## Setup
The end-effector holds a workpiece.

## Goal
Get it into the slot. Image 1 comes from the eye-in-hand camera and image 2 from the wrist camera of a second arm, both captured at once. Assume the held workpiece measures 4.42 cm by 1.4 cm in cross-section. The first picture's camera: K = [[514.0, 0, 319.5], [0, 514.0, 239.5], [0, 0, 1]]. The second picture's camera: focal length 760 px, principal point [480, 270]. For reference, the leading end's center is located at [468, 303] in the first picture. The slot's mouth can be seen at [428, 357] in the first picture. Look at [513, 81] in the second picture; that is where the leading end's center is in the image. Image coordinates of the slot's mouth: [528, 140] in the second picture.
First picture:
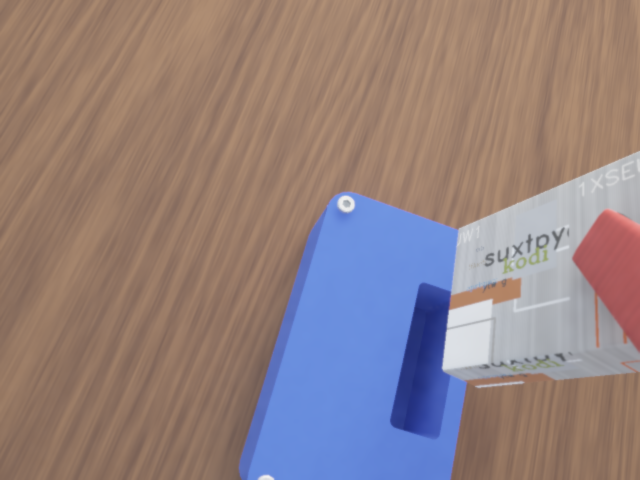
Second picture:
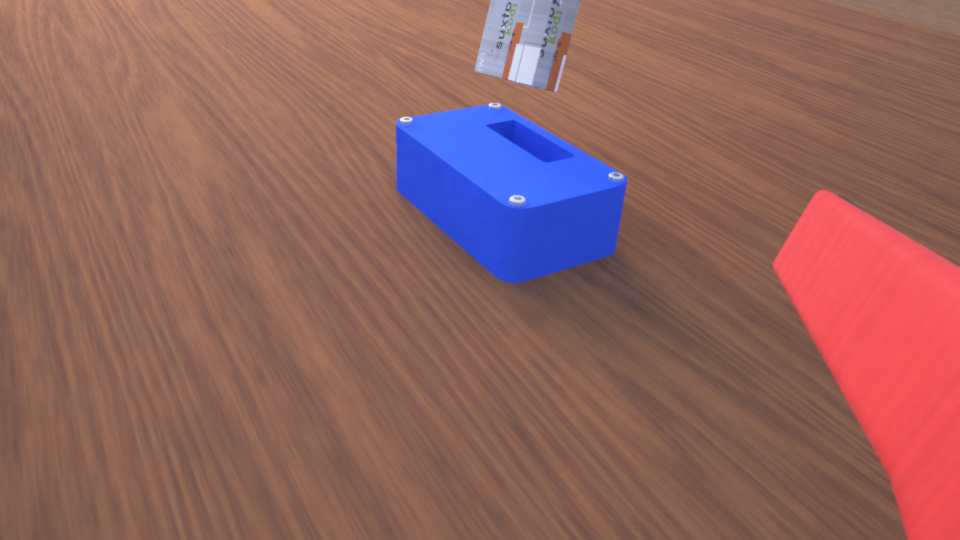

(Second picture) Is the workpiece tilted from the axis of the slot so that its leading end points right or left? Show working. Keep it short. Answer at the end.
Leading end at [513, 81]
30 mm back along its center line: [531, 10]
If it were straight, that would be at [519, 9]
The difference has a component of 11.9 px right
At about 2.41 px/mm, that's 11.9 / 2.41 = 4.9 mm
Its back end leans asin(4.9 / 30) = 9° that way, so its leading end points left
=> Left

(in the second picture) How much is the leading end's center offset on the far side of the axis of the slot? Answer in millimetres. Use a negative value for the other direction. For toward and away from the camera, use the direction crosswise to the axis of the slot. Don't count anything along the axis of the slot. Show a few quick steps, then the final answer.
The second picture: leading end at [513, 81], slot at [528, 140]
The first picture: leading end at [468, 303], slot at [428, 357]
Let g be the gap along the axis, d the offset away from the second picture's camera, and s the offset to the right in the second picture
s ≈ -8.6 mm
In the second picture it looks 24.2 mm out along the axis: 0.93 g + 0.37 d + 0.01 s = 24.2
In the first picture it looks 14.1 mm out along the axis: 0.42 g + 0.81 d + 0.41 s = 14.1
Solving: g = 22.0 mm, d = 10.4 mm
=> 10.4

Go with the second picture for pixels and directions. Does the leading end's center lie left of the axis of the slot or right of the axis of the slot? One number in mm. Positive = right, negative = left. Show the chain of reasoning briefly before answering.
Leading end at [513, 81], slot at [528, 140]
Gap along the axis ≈ 21.9 mm
Pushed straight in, it lands at [510, 129]
Its miss has a component of 19.6 px left
Scale that way ≈ 2.28 px/mm
Offset = 19.6 / 2.28 = 8.6 mm
=> -8.6

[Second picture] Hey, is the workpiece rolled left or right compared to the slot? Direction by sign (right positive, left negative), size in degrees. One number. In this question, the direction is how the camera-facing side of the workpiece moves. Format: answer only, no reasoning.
-1

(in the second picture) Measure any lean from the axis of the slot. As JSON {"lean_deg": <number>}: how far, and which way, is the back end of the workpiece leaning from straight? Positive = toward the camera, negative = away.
{"lean_deg": -17}

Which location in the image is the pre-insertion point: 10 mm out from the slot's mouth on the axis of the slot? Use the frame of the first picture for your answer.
[442, 354]

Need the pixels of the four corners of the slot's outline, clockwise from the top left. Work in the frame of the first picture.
[419, 280], [465, 296], [438, 441], [388, 426]

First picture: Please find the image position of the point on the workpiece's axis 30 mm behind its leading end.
[563, 278]

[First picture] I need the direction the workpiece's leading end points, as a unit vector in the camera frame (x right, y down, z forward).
[-0.53, 0.30, 0.79]

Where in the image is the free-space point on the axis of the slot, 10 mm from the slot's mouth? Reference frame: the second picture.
[530, 118]

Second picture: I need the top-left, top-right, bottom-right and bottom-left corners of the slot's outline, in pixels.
[484, 124], [514, 119], [576, 156], [545, 163]

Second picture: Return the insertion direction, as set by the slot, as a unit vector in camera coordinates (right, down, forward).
[-0.05, 0.85, 0.52]

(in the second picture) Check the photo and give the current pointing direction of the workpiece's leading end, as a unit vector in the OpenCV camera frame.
[-0.24, 0.94, 0.25]

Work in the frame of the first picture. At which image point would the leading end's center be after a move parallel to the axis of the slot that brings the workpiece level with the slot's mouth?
[435, 315]

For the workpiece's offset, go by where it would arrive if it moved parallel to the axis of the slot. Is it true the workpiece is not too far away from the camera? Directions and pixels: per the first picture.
No
